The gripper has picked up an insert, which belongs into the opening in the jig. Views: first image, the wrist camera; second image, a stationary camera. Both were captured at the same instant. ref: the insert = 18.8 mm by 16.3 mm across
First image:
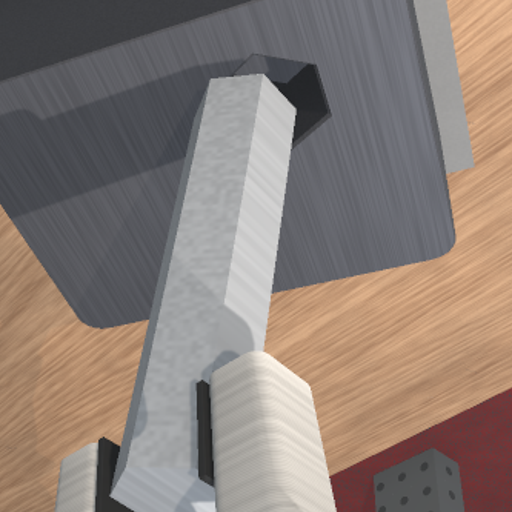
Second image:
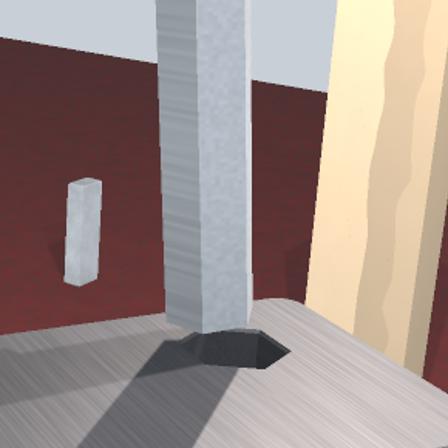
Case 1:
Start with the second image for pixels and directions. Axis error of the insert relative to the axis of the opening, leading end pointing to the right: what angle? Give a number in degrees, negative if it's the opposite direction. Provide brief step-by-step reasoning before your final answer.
Leading end at (209, 314)
50 mm back along its center line: (204, 74)
If it were straight, that would be at (229, 71)
The difference has a component of 23.6 px to the left
At about 5.32 px/mm, that's 23.6 / 5.32 = 4.4 mm
Its rear end leans asin(4.4 / 50) = 5° that way, so its leading end points to the right
Final answer: 5
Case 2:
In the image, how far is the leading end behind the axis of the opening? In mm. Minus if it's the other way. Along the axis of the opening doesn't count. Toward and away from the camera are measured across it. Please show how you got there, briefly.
The second image: leading end at (209, 314), opening at (233, 346)
The first image: leading end at (244, 114), opening at (271, 105)
Let g be the gap along the axis, d the offset away from the second image's camera, and s the offset to the right in the second image
s ≈ -5.4 mm
In the second image it looks 6.1 mm out along the axis: 0.92 g + 0.39 d = 6.1
In the first image it looks 1.3 mm out along the axis: 0.6 g - 0.77 d + 0.22 s = 1.3
Solving: g = 6.0 mm, d = 1.5 mm
Final answer: 1.5
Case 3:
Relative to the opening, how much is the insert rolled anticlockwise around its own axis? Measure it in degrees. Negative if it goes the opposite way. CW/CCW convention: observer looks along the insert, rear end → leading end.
22
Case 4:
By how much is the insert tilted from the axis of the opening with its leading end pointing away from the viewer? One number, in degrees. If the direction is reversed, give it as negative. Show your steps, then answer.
If it were straight, the insert would be seen about 68° from end-on
It's seen about 65° from end-on
Its rear end leans 68 - 65 = 3° toward the viewer, so its leading end points away from the viewer
Final answer: 3
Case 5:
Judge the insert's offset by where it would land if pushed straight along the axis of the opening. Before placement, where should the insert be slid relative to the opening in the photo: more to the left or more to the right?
It should be slid more to the right.
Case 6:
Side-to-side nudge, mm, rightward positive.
5.4 mm
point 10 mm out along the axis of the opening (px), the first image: (271, 140)
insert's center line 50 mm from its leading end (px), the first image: (205, 328)
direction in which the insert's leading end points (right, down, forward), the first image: [0.16, -0.82, 0.55]
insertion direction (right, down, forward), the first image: [0.07, -0.81, 0.58]
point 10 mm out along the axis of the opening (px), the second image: (237, 301)
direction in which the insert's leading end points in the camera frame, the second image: [0.07, 0.93, 0.37]
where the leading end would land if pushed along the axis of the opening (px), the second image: (207, 341)
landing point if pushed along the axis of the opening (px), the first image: (245, 93)
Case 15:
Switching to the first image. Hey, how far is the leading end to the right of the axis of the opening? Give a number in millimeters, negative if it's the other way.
-4.9
